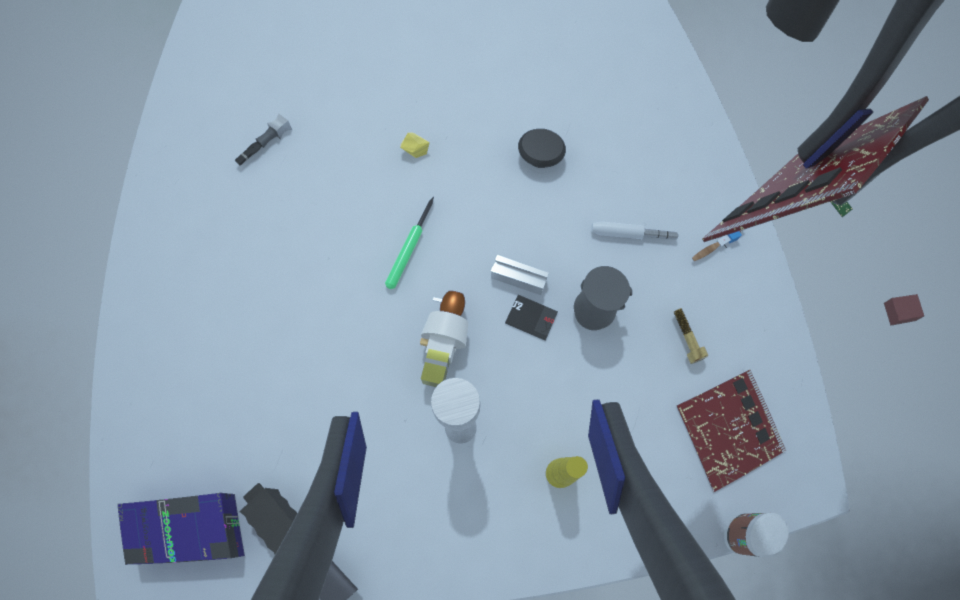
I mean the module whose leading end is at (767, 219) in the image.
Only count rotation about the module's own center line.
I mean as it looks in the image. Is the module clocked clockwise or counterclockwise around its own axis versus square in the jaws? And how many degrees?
18 degrees clockwise
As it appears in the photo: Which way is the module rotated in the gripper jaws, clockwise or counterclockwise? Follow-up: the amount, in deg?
18 degrees clockwise
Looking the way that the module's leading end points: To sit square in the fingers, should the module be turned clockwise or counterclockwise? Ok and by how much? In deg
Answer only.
18 degrees clockwise
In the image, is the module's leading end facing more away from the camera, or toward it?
Toward
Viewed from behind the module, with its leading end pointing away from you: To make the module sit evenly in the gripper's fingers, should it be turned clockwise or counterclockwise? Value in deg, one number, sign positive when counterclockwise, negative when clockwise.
-18
